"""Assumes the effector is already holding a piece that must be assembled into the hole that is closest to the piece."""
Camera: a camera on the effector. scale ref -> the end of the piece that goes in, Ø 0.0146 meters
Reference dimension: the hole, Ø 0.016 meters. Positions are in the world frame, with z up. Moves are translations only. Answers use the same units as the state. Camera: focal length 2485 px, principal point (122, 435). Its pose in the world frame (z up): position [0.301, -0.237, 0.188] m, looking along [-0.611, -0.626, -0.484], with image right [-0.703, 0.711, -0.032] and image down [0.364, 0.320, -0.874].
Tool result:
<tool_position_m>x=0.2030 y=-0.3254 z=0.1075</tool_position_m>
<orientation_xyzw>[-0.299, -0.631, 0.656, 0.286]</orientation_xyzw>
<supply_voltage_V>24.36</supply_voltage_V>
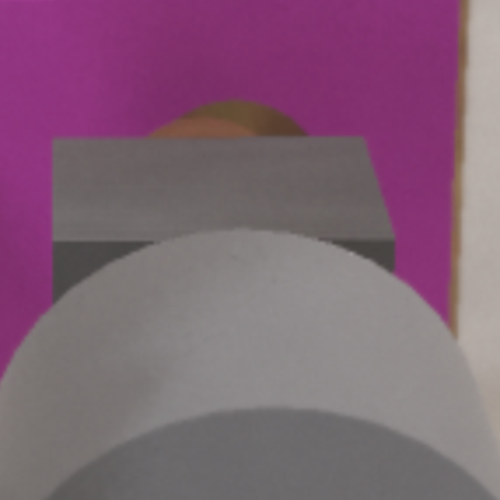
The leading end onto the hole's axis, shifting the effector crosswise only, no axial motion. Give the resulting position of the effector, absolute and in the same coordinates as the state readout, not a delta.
x=0.2010 y=-0.3233 z=0.1060
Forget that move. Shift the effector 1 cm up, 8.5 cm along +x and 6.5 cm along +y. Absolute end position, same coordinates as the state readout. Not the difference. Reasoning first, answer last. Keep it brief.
Now at x=0.2030 y=-0.3254 z=0.1075
Move by x=0.0850 y=0.0650 z=0.0100
x: 0.2030 + 0.0850 = 0.2880
y: -0.3254 + 0.0650 = -0.2604
z: 0.1075 + 0.0100 = 0.1175
Answer: x=0.2880 y=-0.2604 z=0.1175
